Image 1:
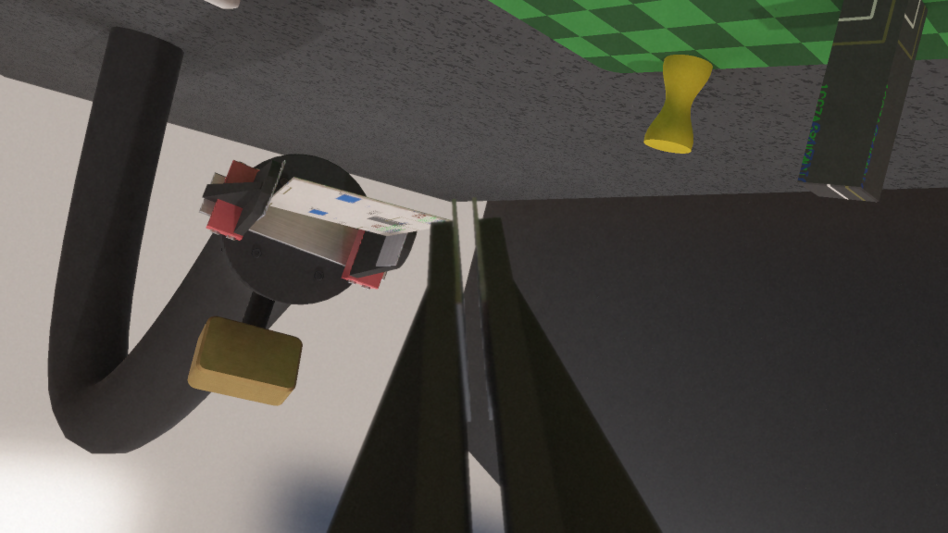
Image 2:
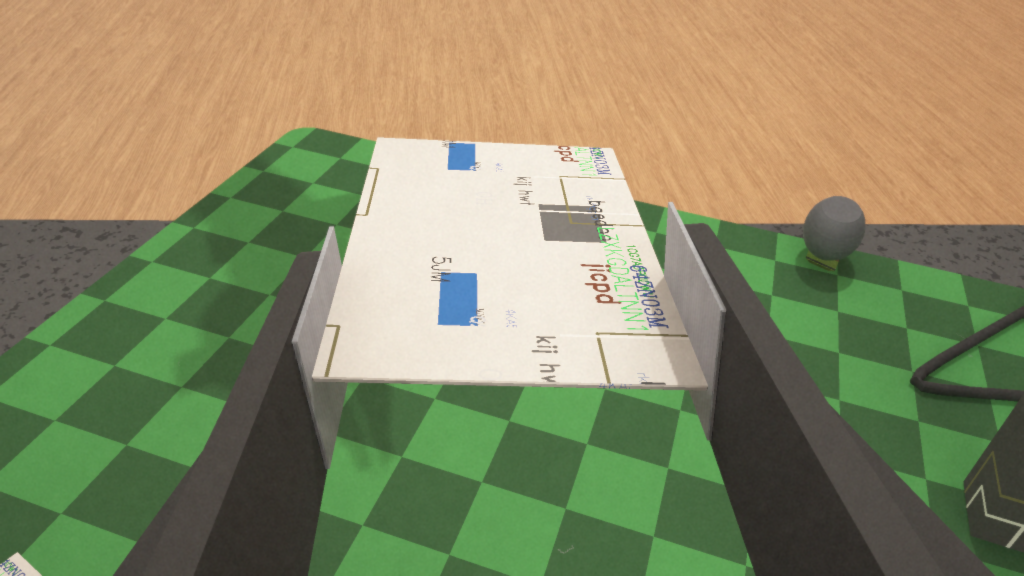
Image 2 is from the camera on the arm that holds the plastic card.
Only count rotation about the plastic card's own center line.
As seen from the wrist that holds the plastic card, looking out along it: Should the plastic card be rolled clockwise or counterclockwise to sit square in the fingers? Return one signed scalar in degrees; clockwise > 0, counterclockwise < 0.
-7
